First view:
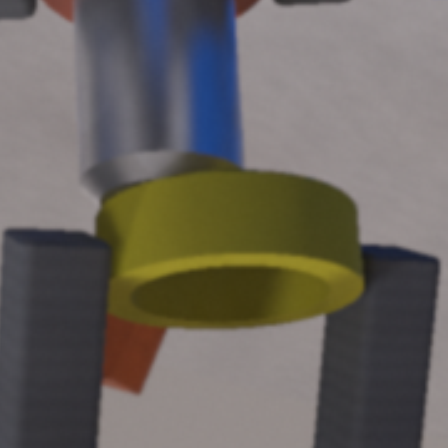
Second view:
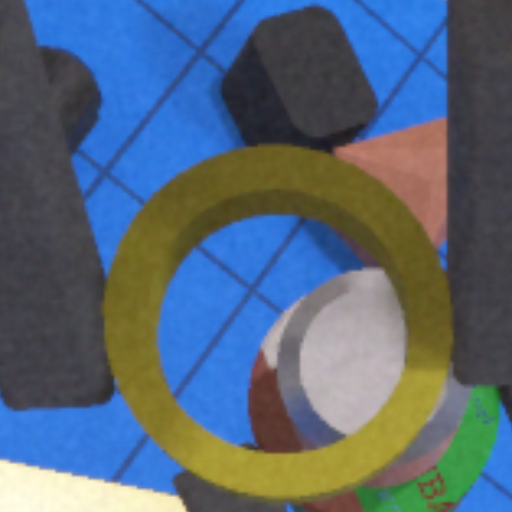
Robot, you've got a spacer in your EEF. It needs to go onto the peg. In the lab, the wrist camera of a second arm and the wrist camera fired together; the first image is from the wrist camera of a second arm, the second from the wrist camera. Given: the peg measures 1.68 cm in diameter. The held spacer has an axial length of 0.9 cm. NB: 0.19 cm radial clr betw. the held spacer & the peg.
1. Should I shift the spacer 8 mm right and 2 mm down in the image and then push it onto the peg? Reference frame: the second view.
Yes. It's already straight, so go ahead.
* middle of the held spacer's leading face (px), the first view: [227, 217]
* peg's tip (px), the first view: [164, 200]
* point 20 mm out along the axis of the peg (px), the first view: [173, 396]
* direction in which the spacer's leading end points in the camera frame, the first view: [-0.06, -0.96, 0.28]
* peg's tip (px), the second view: [376, 365]
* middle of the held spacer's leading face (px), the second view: [283, 339]
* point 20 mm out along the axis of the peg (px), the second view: [377, 321]
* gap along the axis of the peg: 0 mm
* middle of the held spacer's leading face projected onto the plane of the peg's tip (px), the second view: [283, 340]
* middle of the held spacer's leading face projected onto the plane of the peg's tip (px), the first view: [227, 212]

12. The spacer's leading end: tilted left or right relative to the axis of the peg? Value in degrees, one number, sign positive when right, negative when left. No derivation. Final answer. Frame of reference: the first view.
1

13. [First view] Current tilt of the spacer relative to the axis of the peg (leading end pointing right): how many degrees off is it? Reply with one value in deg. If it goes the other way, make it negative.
1
